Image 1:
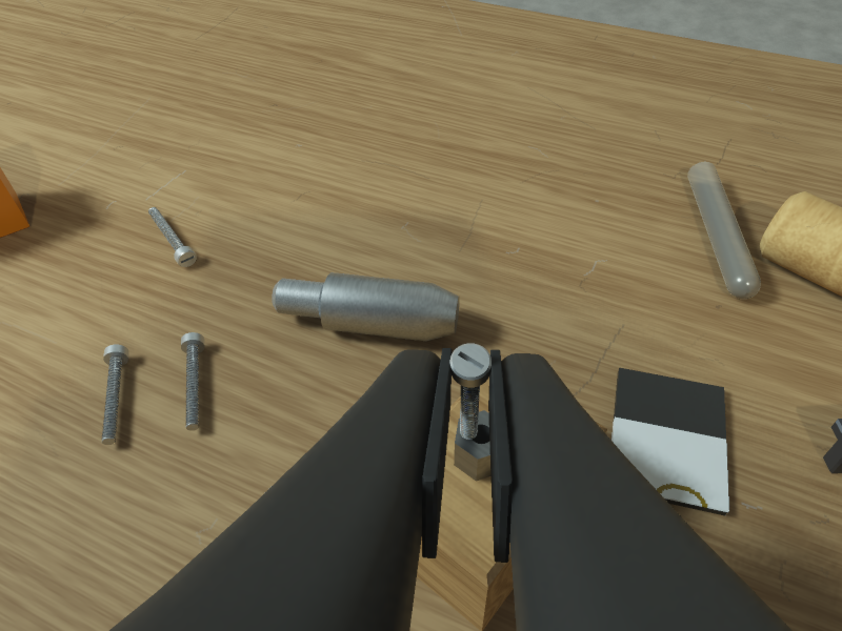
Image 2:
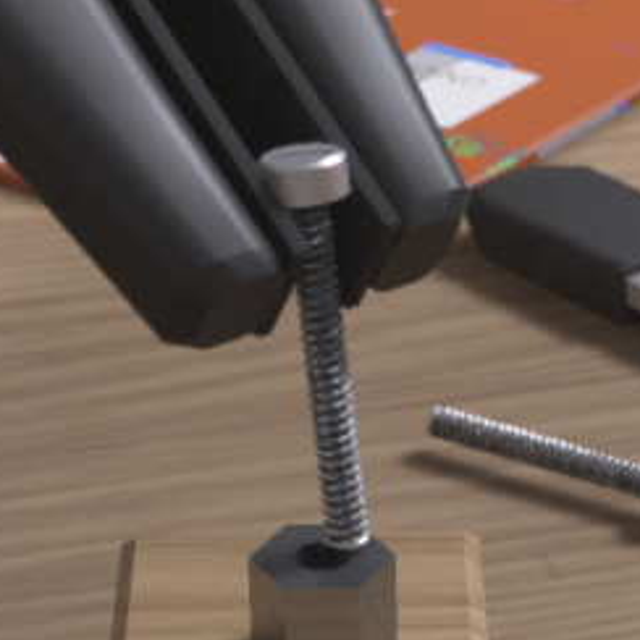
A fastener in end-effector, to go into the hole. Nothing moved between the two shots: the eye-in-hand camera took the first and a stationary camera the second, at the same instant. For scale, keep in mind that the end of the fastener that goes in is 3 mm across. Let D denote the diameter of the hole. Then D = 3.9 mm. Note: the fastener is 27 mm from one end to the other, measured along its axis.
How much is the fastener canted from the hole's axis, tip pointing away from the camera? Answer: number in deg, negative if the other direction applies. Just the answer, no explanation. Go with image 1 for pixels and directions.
10
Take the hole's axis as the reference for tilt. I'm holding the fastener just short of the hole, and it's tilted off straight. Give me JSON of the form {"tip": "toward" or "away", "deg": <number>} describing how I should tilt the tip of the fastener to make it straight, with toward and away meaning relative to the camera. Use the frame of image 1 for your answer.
{"tip": "toward", "deg": 10}
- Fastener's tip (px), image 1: x=468, y=432
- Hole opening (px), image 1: x=481, y=434
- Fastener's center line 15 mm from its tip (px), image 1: x=469, y=395
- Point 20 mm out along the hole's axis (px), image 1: x=486, y=363
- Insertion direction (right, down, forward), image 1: [0.03, 0.66, 0.75]
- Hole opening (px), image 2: x=322, y=556
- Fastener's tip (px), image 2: x=348, y=541
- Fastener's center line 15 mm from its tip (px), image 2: x=322, y=328
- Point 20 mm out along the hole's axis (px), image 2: x=314, y=284
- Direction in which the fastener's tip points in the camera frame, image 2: [0.09, 0.93, 0.35]
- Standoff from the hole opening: 0.4 mm
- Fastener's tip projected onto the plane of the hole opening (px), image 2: x=348, y=546
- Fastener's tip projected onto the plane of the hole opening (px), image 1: x=468, y=433
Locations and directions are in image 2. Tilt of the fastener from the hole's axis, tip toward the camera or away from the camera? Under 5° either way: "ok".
Toward
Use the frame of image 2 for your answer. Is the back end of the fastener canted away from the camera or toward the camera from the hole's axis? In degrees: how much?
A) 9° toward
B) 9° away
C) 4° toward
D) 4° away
B
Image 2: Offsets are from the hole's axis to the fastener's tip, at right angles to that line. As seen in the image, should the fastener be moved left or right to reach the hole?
Left
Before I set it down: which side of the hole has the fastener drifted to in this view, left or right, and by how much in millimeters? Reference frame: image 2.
Right, 1.8 millimeters
